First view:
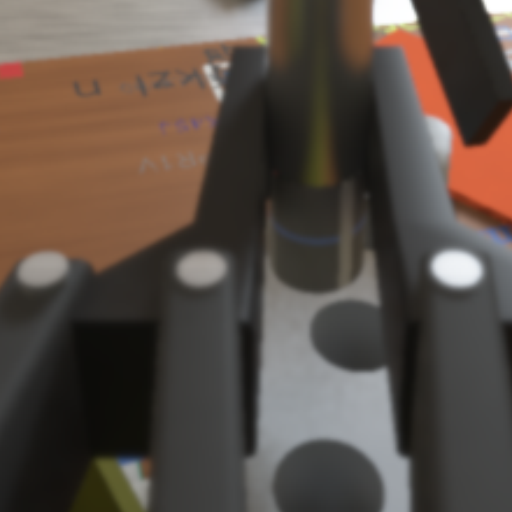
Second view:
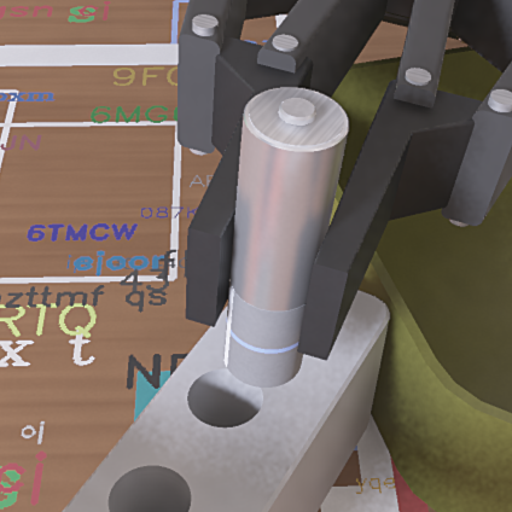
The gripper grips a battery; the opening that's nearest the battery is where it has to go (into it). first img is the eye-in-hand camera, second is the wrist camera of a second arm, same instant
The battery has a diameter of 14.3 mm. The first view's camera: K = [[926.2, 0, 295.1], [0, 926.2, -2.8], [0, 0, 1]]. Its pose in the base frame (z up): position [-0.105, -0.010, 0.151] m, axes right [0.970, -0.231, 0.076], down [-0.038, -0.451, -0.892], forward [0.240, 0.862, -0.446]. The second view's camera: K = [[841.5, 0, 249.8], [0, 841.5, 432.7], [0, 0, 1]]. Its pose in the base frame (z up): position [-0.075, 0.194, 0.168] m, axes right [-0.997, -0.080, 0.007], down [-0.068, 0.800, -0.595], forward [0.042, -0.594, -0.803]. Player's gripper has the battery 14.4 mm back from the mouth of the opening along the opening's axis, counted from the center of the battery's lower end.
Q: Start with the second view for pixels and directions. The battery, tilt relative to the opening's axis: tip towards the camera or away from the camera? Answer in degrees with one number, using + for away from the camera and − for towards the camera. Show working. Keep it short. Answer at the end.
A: Tip at (262, 358)
50 mm back along its center line: (296, 116)
If it were straight, that would be at (269, 110)
The difference has a component of 4.3 px towards the camera
At about 4.3 px/mm, that's 4.3 / 4.3 = 1.0 mm
Its upper end leans asin(1.0 / 50) = 1° that way, so its tip points away from the camera
Final answer: 1

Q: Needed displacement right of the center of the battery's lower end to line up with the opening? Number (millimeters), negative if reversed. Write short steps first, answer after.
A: Tip at (262, 358), opening at (225, 397)
Gap along the axis ≈ 14.4 mm
Pushed straight in, it lands at (261, 407)
Its miss has a component of 36.0 px right
Scale that way ≈ 5.08 px/mm
Offset = 36.0 / 5.08 = 7.1 mm
Final answer: -7.1

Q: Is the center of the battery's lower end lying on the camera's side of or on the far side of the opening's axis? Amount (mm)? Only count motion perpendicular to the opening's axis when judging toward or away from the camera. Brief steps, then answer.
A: The second view: tip at (262, 358), opening at (225, 397)
The first view: tip at (316, 261), opening at (356, 334)
Let g be the gap along the axis, d the offset away from the second view's camera, and s the offset to the right in the second view
s ≈ 7.1 mm
In the second view it looks 6.9 mm out along the axis: 0.63 g + 0.78 d - 0.03 s = 6.9
In the first view it looks 9.3 mm out along the axis: 0.7 g - 0.63 d - 0.34 s = 9.3
Solving: g = 14.4 mm, d = -2.5 mm
Final answer: camera's side, 2.5 mm
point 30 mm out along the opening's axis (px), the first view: (378, 182)
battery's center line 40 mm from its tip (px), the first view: (319, 29)
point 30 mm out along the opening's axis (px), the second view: (222, 285)
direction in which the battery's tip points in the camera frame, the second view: [-0.08, 0.58, 0.81]
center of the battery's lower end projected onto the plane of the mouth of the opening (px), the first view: (308, 331)

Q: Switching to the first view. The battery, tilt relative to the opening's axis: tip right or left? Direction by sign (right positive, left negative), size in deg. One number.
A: 4
